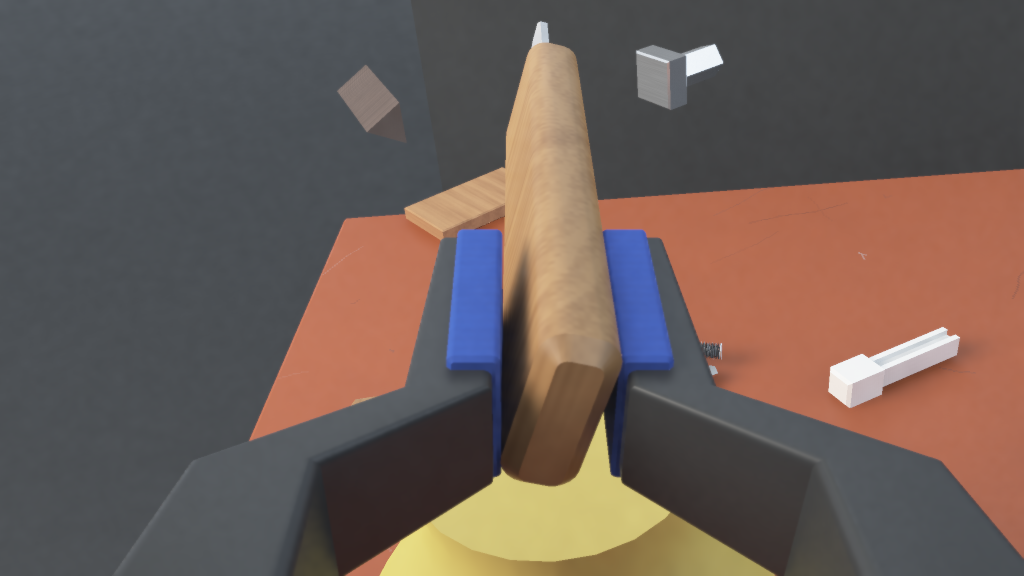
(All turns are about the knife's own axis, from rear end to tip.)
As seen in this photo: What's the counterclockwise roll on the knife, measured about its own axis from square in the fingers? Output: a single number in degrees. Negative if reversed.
-14
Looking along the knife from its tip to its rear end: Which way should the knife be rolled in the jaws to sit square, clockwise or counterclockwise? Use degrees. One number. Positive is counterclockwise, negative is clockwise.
-14
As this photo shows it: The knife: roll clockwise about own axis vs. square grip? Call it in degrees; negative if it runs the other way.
+14
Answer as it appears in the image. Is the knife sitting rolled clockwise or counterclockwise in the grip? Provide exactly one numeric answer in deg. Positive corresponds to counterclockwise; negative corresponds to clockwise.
-14
